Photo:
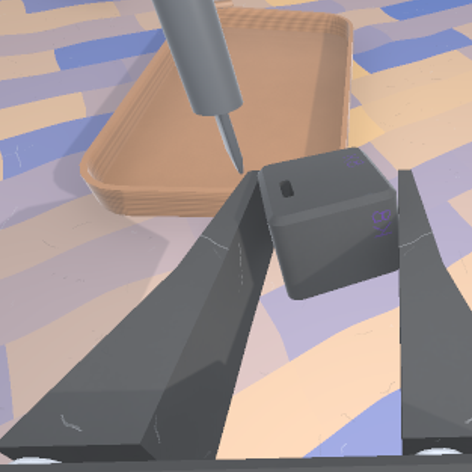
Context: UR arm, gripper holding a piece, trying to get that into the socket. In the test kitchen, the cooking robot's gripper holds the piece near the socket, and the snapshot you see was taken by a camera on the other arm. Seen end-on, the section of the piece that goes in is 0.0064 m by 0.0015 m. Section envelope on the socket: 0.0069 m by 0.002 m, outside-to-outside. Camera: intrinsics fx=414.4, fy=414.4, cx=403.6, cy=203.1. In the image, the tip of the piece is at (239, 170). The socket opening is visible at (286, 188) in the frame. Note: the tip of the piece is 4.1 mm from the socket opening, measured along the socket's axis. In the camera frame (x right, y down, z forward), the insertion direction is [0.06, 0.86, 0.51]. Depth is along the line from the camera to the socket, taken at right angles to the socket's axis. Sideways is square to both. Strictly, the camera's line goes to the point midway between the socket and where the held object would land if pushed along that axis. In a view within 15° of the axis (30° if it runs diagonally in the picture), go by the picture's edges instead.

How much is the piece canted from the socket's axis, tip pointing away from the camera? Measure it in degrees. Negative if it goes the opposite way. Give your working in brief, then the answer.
Tip at (239, 170)
20 mm back along its center line: (202, 57)
If it were straight, that would be at (205, 54)
The difference has a component of 1.7 px towards the camera
At about 1.1 px/mm, that's 1.7 / 1.1 = 1.5 mm
Its rear end leans asin(1.5 / 20) = 4° that way, so its tip points away from the camera
=> 4

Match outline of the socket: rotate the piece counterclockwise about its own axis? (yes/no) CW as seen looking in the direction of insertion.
No
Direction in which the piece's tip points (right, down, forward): [0.05, 0.81, 0.58]
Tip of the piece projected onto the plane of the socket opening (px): (245, 190)
